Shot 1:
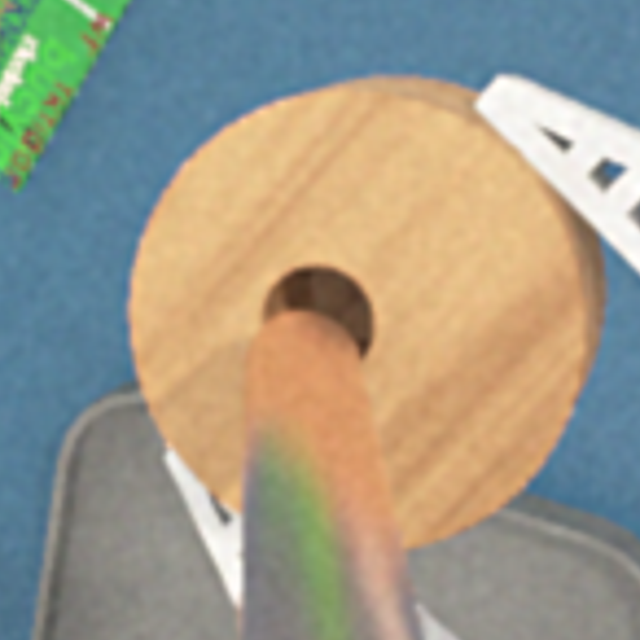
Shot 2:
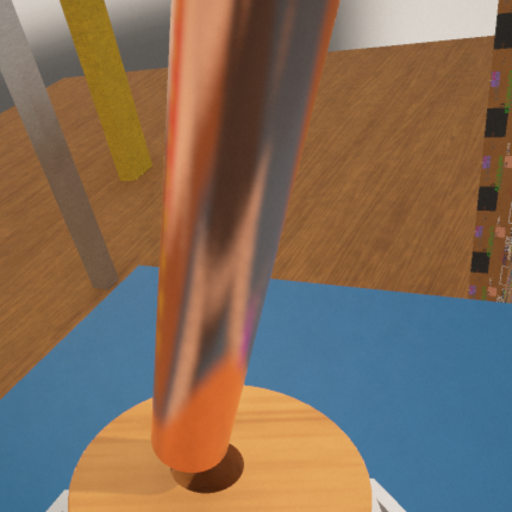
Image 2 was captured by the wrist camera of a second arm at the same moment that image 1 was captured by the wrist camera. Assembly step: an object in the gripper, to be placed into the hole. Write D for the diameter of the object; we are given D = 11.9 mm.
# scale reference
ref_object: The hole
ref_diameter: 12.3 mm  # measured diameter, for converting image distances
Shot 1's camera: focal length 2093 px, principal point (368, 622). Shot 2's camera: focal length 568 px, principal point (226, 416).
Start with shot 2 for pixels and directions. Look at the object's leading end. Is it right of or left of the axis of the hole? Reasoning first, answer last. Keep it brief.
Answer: Tip at (190, 438), hole at (207, 464)
Gap along the axis ≈ 8.6 mm
Pushed straight in, it lands at (193, 475)
Its miss has a component of 14.8 px left
Scale that way ≈ 6.07 px/mm
Offset = 14.8 / 6.07 = 2.4 mm
So: Left
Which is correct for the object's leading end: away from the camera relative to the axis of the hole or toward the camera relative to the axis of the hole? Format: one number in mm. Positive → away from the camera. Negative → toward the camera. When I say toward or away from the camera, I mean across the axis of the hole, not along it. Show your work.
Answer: Shot 2: tip at (190, 438), hole at (207, 464)
Shot 1: tip at (302, 369), hole at (317, 323)
Let g be the gap along the axis, d the offset away from shot 2's camera, and s the offset to the right in shot 2
s ≈ -2.4 mm
In shot 2 it looks 4.1 mm out along the axis: 0.67 g + 0.74 d + 0.01 s = 4.1
In shot 1 it looks 2.7 mm across the axis (down is positive): -0.98 d - 0.21 s = 2.7
Solving: g = 8.6 mm, d = -2.2 mm
So: -2.2
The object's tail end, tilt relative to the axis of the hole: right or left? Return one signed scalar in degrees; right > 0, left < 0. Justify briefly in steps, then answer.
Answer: Tip at (190, 438)
50 mm back along its center line: (239, 106)
If it were straight, that would be at (158, 60)
The difference has a component of 74.0 px right
At about 11.38 px/mm, that's 74.0 / 11.38 = 6.5 mm
Its tail end leans asin(6.5 / 50) = 7° that way, so its tip points left
So: 7
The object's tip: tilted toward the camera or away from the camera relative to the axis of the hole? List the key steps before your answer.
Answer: If it were straight, the object would be seen about 45° from end-on
It's seen about 34° from end-on
Its tail end leans 45 - 34 = 11° toward the camera, so its tip points away from the camera
So: Away
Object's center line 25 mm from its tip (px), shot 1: (308, 429)
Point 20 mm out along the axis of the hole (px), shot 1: (273, 358)
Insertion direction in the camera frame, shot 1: [0.19, -0.30, 0.93]
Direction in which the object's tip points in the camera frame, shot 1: [-0.05, -0.33, 0.94]
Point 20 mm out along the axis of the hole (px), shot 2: (201, 370)
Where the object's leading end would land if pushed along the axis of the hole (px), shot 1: (320, 354)
